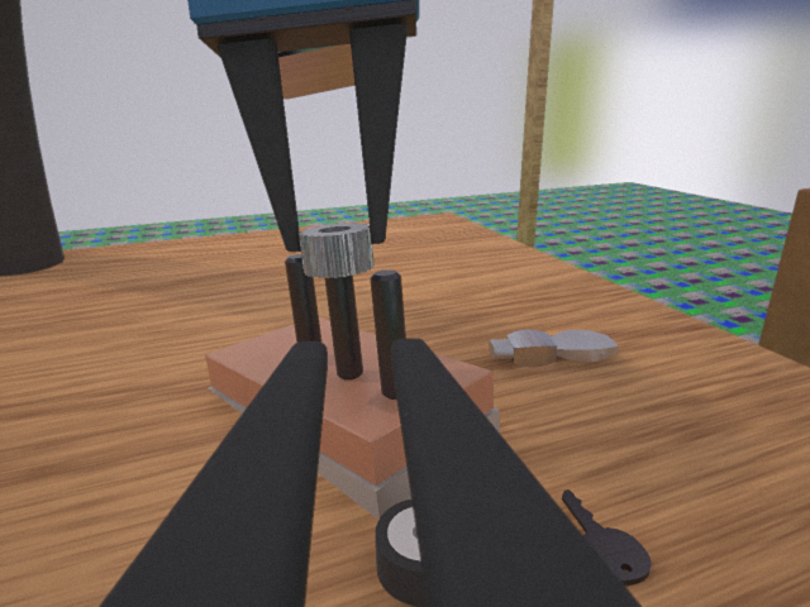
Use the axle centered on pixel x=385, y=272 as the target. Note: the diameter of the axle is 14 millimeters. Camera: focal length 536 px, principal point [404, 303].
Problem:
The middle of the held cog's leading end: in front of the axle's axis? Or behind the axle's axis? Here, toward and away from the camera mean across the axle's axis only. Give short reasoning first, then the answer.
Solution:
Leading end at [339, 268], axle at [385, 272]
Gap along the axis ≈ 2.6 mm
Pushed straight on, it lands at [340, 274]
Its miss has a component of 2.5 px away from the viewer
Scale that way ≈ 0.55 px/mm
Offset = 2.5 / 0.55 = 4.5 mm
Answer: behind
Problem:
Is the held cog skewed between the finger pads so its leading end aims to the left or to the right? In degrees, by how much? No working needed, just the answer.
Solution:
1° left
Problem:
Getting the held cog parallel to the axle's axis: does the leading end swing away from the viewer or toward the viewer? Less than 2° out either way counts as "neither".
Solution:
neither
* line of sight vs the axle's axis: 76°
